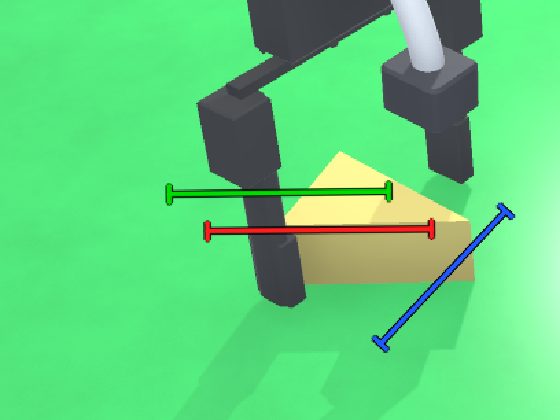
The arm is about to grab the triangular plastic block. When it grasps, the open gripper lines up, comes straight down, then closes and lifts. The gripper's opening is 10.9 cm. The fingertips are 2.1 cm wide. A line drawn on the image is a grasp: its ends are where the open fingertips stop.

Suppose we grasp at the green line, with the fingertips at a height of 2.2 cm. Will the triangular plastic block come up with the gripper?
No
